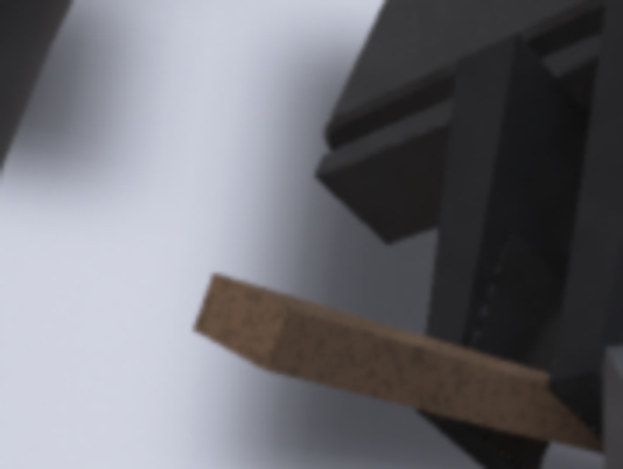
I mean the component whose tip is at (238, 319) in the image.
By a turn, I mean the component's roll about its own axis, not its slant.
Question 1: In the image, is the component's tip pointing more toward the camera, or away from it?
toward
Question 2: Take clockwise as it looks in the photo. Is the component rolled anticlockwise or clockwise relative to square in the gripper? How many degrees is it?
28° clockwise
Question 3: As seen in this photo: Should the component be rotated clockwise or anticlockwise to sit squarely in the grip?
anticlockwise
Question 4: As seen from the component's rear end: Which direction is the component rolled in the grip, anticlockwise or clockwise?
anticlockwise
